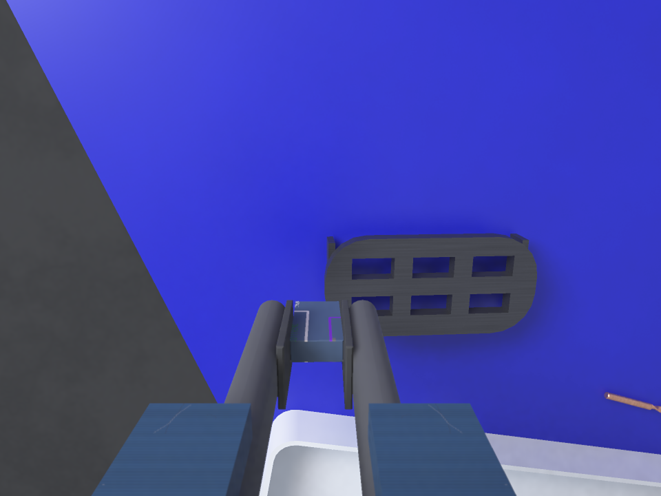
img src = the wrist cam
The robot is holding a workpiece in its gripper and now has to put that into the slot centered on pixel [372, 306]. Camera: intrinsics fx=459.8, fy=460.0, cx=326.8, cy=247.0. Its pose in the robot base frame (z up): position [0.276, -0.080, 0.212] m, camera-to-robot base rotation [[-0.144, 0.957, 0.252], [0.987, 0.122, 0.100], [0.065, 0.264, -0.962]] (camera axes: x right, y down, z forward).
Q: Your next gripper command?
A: Tilt the workpiece's back end 2 deg right and 3 deg to the far side, pivoting on its tip. Shift the workpiece 22.6 mm right and 15.9 mm to the far side. Then push it straight in.
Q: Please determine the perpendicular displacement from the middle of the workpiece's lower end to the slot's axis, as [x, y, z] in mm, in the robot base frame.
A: [5.8, 27.0, 0.0]
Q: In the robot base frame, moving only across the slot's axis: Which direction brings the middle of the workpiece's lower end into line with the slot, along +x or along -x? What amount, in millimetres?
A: 5.8 mm +x
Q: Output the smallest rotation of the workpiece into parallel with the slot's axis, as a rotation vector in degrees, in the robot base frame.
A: [-3, 2, 0]
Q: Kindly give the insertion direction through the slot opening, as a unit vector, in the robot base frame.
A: [0.00, 0.00, -1.00]
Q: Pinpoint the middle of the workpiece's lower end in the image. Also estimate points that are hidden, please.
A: (317, 310)
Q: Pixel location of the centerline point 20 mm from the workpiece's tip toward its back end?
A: (317, 330)
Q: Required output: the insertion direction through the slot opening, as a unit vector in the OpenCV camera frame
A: [-0.06, -0.26, 0.96]
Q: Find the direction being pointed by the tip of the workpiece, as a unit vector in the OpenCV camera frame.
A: [-0.02, -0.23, 0.97]
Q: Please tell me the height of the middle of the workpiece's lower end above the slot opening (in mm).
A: 25.3
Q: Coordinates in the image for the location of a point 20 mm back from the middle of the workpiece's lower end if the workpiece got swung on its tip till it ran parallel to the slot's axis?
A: (319, 332)
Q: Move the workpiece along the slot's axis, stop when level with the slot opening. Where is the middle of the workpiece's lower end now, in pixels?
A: (314, 287)
